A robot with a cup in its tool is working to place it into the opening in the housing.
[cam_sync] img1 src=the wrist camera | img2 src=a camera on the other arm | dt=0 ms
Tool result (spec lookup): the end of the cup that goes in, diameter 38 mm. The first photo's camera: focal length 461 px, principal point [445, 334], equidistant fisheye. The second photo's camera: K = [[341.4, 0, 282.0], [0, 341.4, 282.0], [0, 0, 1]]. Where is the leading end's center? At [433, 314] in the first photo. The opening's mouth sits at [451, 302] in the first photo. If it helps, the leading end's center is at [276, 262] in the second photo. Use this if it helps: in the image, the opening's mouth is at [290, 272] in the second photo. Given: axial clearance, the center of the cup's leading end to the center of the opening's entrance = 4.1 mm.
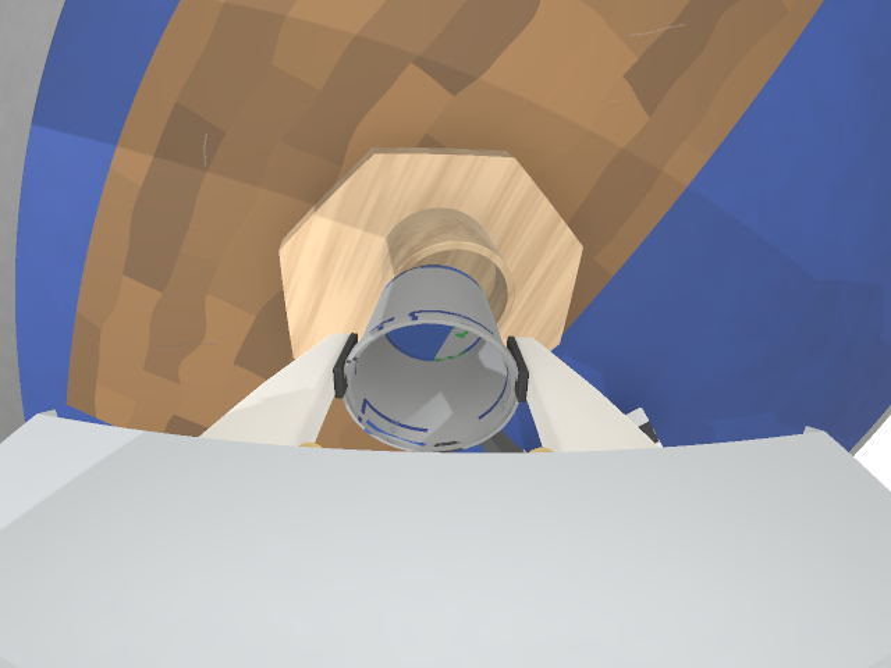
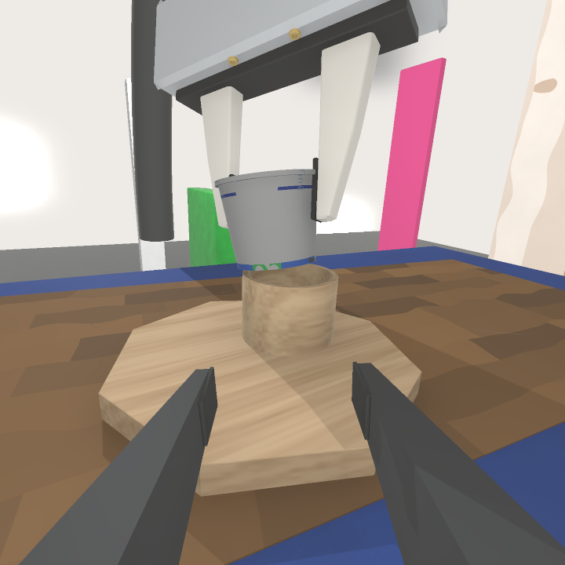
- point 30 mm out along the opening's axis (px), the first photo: [470, 355]
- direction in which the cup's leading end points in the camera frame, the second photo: [0.10, 0.97, 0.20]

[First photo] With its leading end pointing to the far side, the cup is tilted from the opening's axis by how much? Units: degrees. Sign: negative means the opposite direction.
3

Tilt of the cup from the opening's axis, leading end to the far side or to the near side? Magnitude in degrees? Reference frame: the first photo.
far side, 3°
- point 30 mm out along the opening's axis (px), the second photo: [293, 209]

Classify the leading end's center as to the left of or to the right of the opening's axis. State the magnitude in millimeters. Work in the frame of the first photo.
left, 7 mm

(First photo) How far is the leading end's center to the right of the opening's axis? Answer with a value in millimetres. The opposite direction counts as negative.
-7
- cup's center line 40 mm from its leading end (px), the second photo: [267, 177]
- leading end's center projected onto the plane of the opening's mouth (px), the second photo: [276, 271]
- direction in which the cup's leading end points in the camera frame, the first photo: [0.00, -0.58, 0.82]
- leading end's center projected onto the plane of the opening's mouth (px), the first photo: [431, 308]

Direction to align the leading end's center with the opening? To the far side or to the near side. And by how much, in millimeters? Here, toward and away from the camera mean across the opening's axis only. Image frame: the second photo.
near side, 2 mm

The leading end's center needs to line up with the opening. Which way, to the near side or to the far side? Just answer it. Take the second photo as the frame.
near side
